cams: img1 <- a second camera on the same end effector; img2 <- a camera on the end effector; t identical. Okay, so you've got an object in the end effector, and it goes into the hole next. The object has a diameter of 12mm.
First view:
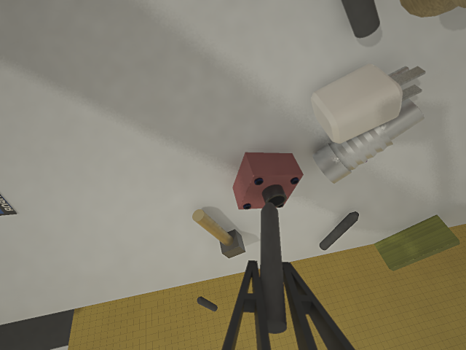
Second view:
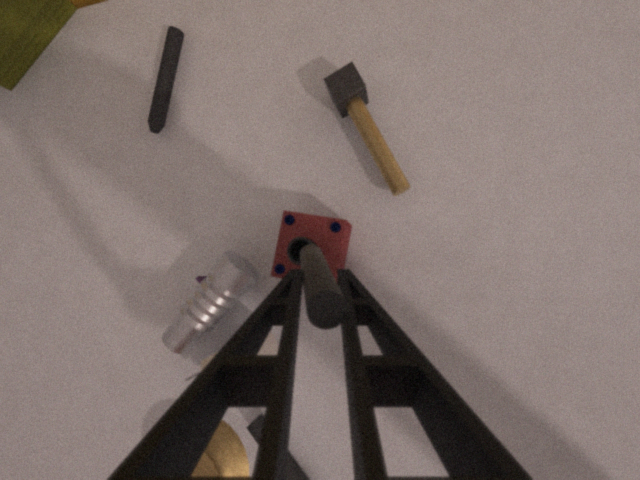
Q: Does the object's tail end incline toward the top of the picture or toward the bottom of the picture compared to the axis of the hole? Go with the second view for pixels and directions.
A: Down
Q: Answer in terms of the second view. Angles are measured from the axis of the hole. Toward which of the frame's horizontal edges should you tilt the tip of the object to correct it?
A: Toward the bottom edge
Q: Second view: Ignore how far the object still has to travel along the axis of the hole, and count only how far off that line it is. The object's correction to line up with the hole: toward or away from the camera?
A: Away
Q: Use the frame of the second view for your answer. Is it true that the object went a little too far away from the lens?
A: No
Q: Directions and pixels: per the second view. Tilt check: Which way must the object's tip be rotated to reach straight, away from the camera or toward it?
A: The tip must be rotated 22° toward the camera.
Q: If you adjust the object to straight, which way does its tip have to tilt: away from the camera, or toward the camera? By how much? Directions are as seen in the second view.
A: Toward the camera, 22 degrees
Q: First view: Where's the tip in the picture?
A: (269, 205)
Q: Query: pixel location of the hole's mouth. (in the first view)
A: (276, 201)
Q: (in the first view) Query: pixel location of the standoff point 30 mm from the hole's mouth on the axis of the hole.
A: (291, 238)
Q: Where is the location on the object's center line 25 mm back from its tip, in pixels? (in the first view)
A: (270, 231)
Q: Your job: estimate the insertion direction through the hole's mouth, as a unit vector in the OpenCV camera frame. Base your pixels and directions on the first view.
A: [-0.22, -0.74, 0.63]
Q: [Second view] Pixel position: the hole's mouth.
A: (300, 250)
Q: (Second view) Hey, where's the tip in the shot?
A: (310, 252)
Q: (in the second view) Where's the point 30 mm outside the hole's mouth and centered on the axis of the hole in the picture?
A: (281, 246)
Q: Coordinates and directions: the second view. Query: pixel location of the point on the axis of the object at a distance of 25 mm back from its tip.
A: (313, 263)
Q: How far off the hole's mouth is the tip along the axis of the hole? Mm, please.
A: 3.6 mm
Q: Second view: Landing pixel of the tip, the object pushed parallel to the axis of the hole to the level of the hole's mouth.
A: (311, 253)
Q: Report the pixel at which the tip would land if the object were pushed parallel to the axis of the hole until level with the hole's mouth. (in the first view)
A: (267, 201)
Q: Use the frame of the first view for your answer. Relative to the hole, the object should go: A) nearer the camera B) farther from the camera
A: B
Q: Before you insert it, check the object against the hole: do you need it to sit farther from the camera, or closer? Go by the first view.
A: Farther
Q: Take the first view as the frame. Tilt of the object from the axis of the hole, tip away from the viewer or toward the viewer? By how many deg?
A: Away, 22°
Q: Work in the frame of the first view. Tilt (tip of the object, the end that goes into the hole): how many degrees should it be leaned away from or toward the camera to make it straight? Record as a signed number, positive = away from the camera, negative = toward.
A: -22°
